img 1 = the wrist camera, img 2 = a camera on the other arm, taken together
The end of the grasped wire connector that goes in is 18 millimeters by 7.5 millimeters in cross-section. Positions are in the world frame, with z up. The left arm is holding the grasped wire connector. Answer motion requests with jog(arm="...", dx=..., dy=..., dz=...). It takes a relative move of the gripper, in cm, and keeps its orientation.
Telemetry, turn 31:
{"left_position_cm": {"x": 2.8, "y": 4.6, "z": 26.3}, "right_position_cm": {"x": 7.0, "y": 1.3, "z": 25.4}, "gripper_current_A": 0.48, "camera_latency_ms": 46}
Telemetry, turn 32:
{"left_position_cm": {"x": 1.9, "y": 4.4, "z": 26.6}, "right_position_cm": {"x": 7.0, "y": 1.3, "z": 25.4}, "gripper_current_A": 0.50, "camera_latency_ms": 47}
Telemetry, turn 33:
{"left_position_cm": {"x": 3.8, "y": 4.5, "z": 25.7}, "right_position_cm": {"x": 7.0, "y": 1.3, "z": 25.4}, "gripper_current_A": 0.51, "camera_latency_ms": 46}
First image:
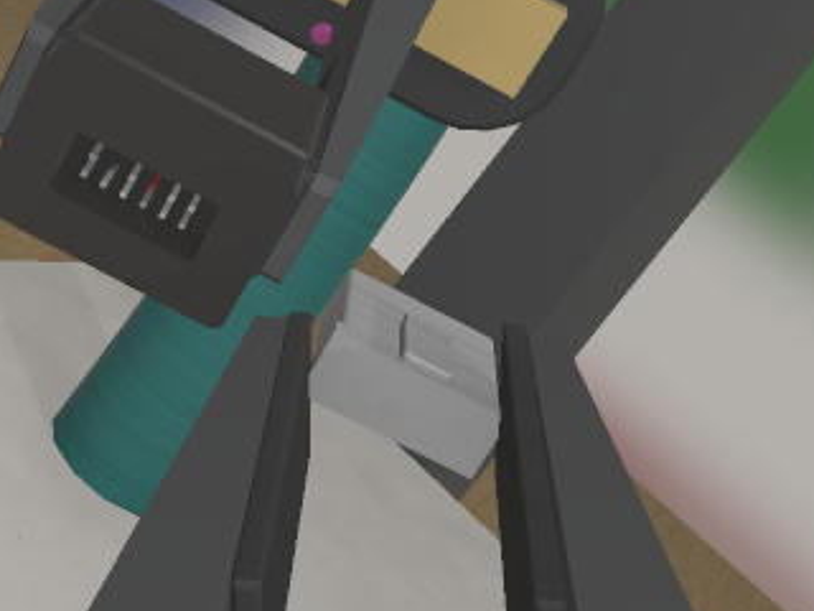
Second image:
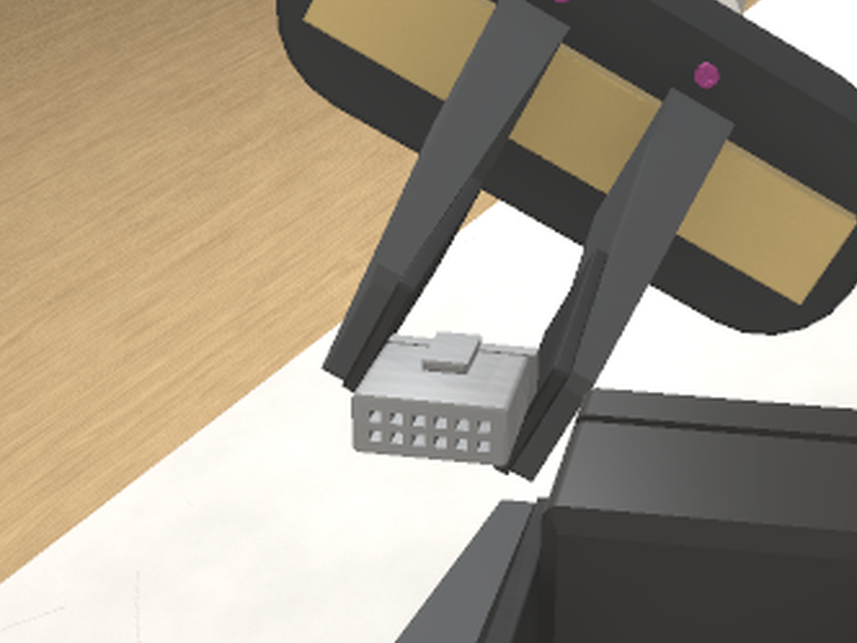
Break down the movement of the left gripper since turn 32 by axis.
{"x": 1.9, "y": 0.1, "z": -0.9}
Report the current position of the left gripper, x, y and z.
{"x": 3.8, "y": 4.5, "z": 25.7}
